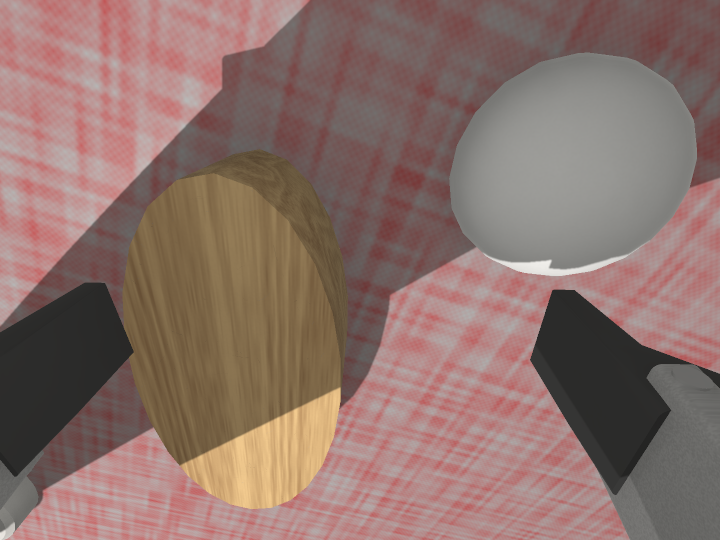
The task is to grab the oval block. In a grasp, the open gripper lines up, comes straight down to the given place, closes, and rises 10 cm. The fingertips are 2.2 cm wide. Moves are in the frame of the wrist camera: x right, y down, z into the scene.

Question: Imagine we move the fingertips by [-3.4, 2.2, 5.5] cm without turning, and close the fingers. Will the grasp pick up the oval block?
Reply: Yes
